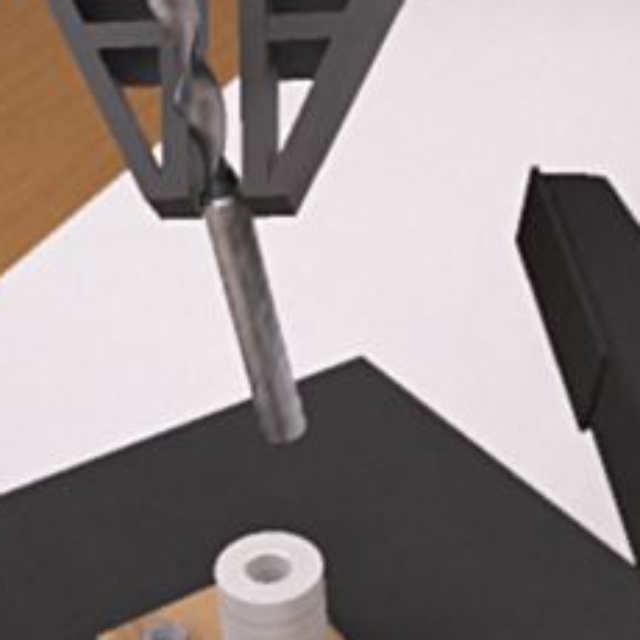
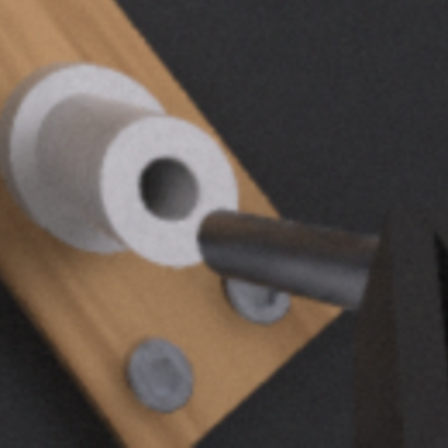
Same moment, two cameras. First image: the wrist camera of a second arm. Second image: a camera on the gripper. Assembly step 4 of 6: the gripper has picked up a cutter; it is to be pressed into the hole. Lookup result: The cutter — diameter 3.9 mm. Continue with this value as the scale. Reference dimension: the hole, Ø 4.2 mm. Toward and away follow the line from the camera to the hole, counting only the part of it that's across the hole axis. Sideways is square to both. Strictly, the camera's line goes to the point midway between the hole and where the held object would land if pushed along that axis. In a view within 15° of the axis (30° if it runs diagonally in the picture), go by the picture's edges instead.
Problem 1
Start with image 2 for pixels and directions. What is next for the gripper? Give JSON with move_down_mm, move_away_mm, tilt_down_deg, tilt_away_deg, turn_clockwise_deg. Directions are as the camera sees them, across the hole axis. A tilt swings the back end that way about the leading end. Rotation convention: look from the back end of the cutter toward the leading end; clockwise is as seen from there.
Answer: {"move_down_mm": -1.6, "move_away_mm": 1.9, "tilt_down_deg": 7, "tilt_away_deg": -5, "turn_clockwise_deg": 0}
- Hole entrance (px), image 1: [268, 566]
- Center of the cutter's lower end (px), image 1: [284, 431]
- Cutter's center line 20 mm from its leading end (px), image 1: [235, 240]
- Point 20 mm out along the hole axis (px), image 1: [251, 380]
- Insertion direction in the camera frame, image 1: [0.09, 0.91, 0.40]
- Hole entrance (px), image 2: [169, 190]
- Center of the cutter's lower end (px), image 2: [223, 242]
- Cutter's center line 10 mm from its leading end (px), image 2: [318, 263]
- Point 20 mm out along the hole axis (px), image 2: [303, 250]
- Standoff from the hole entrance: 14.3 mm
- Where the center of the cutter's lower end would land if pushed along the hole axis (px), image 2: [136, 200]
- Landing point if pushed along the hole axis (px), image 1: [295, 562]
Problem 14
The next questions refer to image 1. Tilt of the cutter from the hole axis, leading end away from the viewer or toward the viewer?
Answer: Away
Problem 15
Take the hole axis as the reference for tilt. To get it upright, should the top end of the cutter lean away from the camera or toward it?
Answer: away
